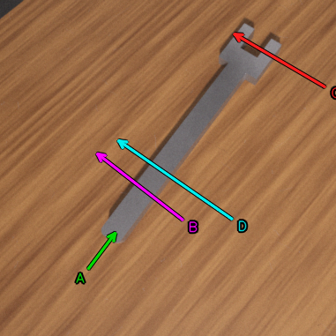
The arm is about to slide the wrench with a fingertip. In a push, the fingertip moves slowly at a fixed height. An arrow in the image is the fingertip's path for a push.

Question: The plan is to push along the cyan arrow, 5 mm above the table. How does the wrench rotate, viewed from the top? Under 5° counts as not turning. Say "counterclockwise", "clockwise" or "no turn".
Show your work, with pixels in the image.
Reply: The push goes from (231, 218) to (118, 140).
In the image, it goes mostly left.
The center of mass is at (199, 120).
The push's line passes below the center of mass.
Pushing left, below the center of mass, turns it clockwise.
Answer: clockwise
